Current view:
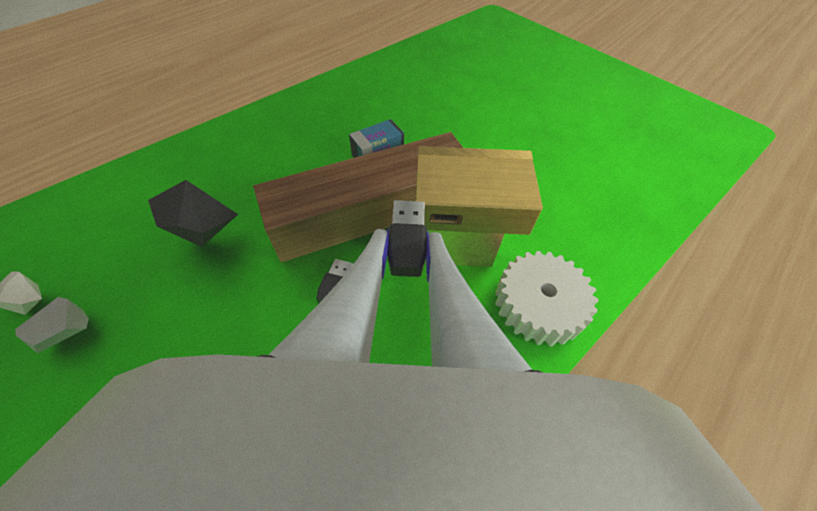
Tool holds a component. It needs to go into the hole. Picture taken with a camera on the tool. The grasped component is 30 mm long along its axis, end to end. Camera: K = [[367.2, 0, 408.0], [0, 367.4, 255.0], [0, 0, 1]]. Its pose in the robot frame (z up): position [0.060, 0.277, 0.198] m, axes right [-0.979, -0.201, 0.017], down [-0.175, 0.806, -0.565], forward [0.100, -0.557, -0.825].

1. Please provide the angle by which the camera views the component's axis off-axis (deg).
54.8
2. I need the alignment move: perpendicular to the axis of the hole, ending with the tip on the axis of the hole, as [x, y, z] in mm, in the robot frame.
[-15.5, -2.4, -10.4]
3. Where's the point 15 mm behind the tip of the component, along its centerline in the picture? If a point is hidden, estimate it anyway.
(407, 236)
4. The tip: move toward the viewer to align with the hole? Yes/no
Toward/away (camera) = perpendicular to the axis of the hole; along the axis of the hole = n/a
No
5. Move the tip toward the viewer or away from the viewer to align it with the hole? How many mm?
11.1 mm away
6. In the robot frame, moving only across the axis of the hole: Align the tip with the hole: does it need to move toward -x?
Yes
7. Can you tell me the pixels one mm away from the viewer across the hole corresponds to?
1.5
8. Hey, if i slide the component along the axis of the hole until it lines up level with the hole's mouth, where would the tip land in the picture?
(409, 200)
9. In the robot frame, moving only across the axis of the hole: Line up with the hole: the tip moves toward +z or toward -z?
-z
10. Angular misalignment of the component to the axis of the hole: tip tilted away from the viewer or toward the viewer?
Toward
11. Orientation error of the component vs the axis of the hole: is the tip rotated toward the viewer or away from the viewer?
Toward
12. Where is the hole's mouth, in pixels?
(446, 219)
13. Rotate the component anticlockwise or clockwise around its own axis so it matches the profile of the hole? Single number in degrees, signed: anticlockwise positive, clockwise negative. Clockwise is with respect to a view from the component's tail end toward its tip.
1.1
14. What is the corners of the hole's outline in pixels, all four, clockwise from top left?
(431, 214), (461, 215), (460, 223), (430, 222)
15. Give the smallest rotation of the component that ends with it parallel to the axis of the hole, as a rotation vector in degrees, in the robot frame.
[7, 1, -1]
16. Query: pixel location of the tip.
(409, 204)
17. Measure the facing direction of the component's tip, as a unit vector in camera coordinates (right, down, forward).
[0.04, -0.89, 0.46]
